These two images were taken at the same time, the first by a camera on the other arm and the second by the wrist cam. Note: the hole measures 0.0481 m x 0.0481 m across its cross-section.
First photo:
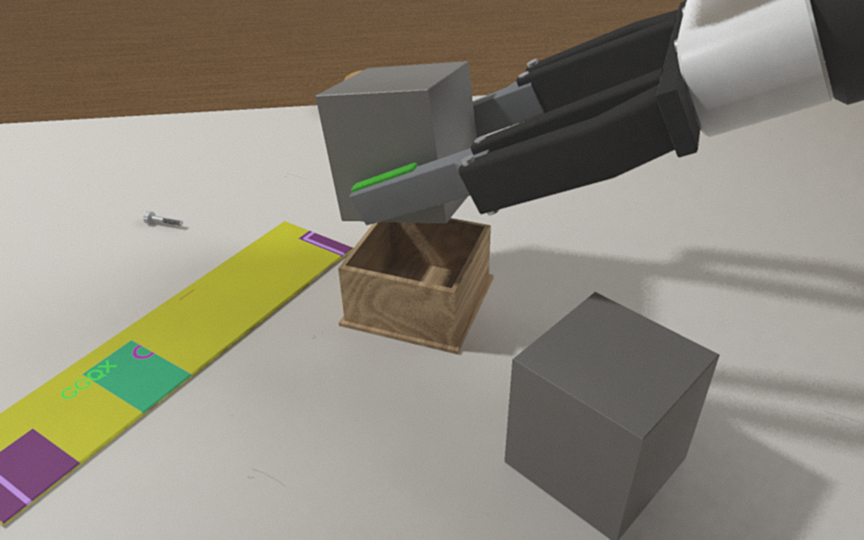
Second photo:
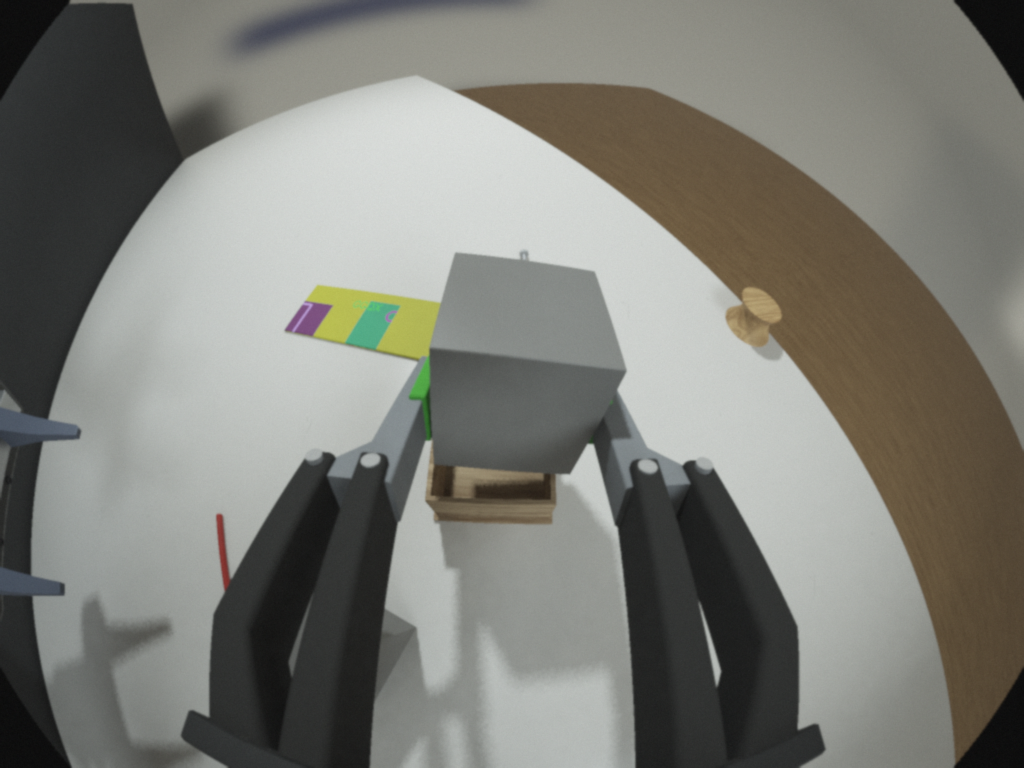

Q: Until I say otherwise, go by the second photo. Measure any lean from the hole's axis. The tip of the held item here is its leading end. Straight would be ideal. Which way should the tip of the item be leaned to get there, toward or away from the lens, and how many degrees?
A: Away from the lens, 10°
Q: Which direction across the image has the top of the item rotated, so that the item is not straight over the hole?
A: Right
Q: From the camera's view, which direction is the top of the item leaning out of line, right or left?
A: Right
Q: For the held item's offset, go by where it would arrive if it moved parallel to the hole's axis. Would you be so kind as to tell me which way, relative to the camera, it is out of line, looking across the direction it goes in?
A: Away from the camera
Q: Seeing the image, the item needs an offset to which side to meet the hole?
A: The left
